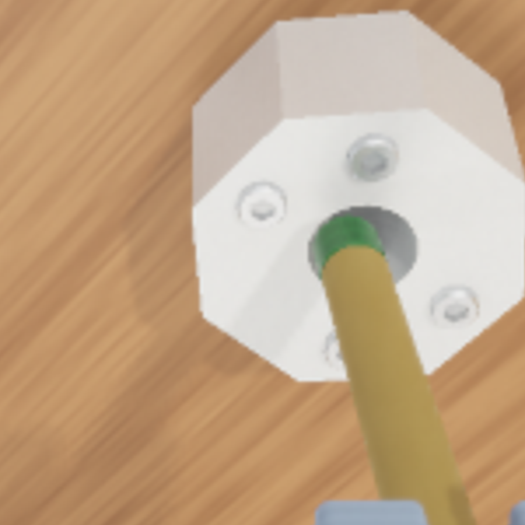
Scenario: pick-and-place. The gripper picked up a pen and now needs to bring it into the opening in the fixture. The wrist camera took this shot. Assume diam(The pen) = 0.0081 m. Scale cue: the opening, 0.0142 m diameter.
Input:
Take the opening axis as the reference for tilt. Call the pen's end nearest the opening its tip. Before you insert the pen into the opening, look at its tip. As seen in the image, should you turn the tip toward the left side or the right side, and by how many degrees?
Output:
The right side, 5 degrees
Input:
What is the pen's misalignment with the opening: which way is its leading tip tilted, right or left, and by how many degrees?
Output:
Left, 5 degrees
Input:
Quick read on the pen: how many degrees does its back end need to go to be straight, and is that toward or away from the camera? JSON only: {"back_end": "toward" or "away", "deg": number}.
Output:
{"back_end": "away", "deg": 8}
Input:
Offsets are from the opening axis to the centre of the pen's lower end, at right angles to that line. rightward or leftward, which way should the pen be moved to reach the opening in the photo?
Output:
rightward
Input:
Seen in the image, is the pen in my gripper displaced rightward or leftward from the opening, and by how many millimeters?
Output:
Leftward, 2.0 mm
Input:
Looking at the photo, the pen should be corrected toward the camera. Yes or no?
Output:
No
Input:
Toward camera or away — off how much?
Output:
6.2 mm toward the camera.
